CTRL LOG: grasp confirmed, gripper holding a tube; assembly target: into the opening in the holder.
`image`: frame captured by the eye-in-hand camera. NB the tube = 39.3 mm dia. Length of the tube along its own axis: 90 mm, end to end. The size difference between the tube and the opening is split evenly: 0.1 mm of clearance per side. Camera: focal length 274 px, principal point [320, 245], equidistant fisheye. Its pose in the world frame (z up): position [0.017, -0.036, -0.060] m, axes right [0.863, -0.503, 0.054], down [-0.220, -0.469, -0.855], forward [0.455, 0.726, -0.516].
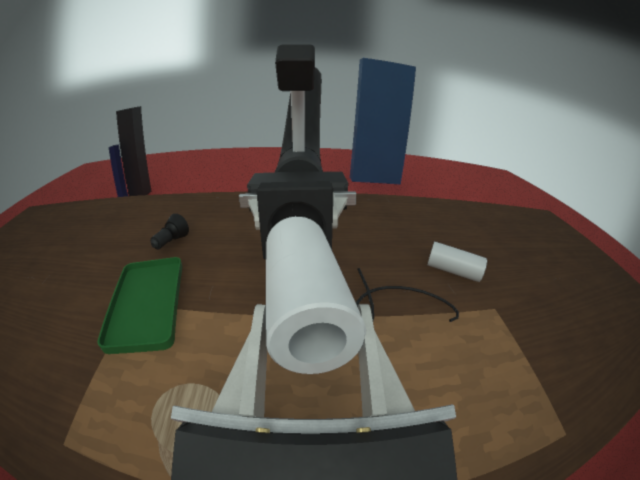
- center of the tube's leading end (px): [296, 244]
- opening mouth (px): [296, 229]
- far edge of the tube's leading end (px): [295, 270]
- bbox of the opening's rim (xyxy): [270, 204, 323, 251]
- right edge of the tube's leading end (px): [325, 244]
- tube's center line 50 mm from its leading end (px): [305, 287]
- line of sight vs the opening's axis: 26°
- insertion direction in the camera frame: [-0.05, -0.49, 0.87]
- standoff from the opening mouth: 23.8 mm
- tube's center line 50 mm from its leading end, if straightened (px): [294, 293]
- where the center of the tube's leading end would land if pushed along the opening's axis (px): [297, 228]
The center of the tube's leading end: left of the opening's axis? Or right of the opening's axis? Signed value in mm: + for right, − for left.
+0.1
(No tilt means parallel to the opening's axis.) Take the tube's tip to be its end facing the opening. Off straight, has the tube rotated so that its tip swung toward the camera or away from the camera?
Away from the camera
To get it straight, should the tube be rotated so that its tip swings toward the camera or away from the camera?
Toward the camera
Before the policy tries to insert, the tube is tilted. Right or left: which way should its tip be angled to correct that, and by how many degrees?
Right, 6 degrees
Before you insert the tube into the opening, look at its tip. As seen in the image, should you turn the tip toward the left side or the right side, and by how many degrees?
The right side, 6 degrees
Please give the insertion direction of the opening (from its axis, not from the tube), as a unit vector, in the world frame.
[0.46, 0.89, -0.03]
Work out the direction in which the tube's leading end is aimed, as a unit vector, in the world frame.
[0.36, 0.93, -0.10]
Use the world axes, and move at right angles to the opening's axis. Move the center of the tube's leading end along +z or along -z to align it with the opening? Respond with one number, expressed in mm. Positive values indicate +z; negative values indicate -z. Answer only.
-0.1
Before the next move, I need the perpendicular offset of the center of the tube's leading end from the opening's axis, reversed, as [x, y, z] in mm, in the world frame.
[-0.1, 0.0, -0.1]
